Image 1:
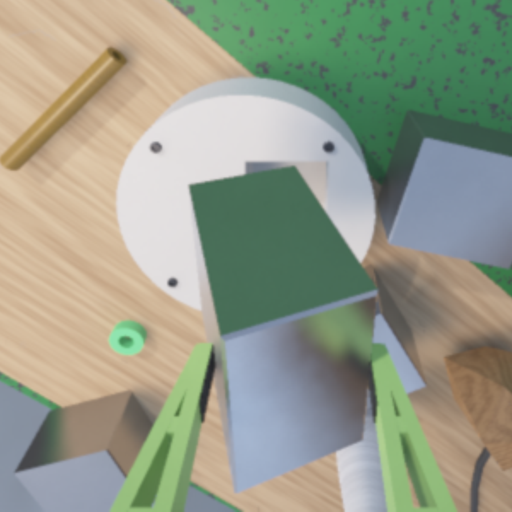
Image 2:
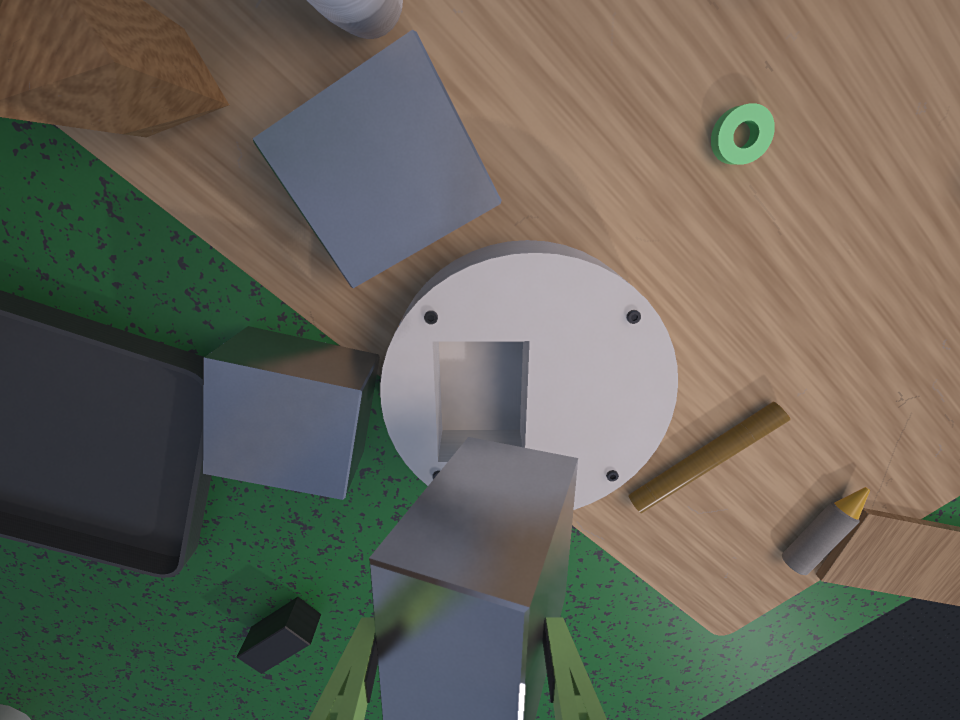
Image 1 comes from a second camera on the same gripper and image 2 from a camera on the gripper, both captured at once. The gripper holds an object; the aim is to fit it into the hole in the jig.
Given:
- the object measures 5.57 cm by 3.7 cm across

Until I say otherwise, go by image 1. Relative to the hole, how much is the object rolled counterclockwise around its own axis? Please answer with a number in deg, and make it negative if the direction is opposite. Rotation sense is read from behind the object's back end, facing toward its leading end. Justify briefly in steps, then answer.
Across its leading end, its midline runs from (197, 249) to (292, 228)
Matched to the hole, that would run from (197, 250) to (292, 228)
So it's rolled about 0°
Final answer: 0
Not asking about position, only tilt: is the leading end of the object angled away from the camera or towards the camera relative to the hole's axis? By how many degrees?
towards, 1°
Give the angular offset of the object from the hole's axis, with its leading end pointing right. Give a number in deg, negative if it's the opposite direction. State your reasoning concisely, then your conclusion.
Leading end at (246, 238)
50 mm back along its center line: (289, 356)
If it were straight, that would be at (220, 357)
The difference has a component of 67.6 px right
At about 3.81 px/mm, that's 67.6 / 3.81 = 17.7 mm
Its back end leans asin(17.7 / 50) = 21° that way, so its leading end points left
Final answer: -21
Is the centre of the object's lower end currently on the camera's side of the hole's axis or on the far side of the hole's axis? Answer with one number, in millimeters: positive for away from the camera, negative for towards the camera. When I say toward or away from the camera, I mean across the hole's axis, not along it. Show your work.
Image 1: leading end at (246, 238), hole at (287, 215)
Image 2: leading end at (518, 516), hole at (481, 405)
Let g be the gap along the axis, d the offset away from image 1's camera, and s the offset to the right in image 1
s ≈ -15.5 mm
In image 1 it looks 9.3 mm out along the axis: 0.55 g + 0.84 d + 0.06 s = 9.3
In image 2 it looks 38.7 mm out along the axis: 0.48 g - 0.87 d - 0.13 s = 38.7
Solving: g = 45.0 mm, d = -17.3 mm
Final answer: -17.3
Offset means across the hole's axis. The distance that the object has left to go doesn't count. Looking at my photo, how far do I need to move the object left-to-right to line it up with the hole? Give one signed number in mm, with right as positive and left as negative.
+15.5 mm
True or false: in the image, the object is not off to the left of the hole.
False
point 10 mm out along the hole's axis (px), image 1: (286, 227)
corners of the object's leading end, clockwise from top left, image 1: (190, 184), (292, 166), (292, 282), (203, 306)
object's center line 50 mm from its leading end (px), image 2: (463, 636)
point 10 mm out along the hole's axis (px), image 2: (481, 417)
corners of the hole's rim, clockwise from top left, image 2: (432, 341), (529, 341), (524, 461), (438, 461)
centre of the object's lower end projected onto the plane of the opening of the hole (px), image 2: (510, 444)
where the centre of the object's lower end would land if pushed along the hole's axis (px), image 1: (259, 179)
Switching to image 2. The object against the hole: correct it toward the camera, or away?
toward the camera
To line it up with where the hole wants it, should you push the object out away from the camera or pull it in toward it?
Pull in
